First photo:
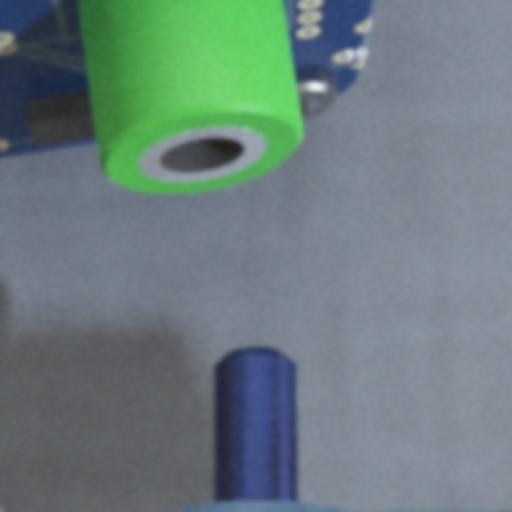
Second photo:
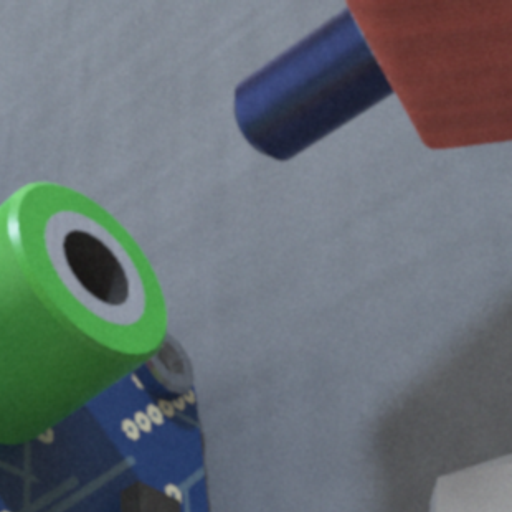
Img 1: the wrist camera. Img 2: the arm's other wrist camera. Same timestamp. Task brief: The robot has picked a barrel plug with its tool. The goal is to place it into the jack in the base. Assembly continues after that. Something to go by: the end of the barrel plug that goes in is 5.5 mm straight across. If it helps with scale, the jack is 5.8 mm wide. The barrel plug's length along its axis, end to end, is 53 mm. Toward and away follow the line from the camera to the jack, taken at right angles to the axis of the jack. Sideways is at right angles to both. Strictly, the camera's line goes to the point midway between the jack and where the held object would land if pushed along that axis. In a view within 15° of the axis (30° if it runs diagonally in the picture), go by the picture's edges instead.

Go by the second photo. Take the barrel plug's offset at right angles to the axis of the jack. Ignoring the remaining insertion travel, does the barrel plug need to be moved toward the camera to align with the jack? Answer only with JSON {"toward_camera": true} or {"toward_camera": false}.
{"toward_camera": true}
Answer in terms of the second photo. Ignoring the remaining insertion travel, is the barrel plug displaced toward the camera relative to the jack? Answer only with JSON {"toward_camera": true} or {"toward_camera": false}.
{"toward_camera": false}
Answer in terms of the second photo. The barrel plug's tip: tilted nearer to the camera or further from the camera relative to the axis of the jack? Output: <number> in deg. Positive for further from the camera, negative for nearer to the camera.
6.9
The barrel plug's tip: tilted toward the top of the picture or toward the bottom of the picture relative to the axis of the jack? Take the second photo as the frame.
up
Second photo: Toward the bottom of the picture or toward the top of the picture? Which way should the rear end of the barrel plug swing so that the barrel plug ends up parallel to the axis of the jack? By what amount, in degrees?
3.6° up
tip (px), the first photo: (254, 355)
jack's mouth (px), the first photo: (201, 154)
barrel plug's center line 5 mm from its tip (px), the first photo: (255, 429)
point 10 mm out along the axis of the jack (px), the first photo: (222, 297)
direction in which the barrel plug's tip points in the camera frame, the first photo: [0.01, -0.98, 0.18]
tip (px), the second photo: (255, 127)
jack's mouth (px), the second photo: (96, 267)
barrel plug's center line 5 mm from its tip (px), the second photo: (318, 84)
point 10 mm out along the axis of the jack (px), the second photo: (207, 183)
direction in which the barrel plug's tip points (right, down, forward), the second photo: [-0.77, 0.37, 0.52]
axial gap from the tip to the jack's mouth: 14 mm
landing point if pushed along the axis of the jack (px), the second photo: (95, 251)
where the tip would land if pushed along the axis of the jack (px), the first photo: (224, 151)
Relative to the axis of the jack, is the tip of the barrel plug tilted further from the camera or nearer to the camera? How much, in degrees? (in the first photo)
1.2° further
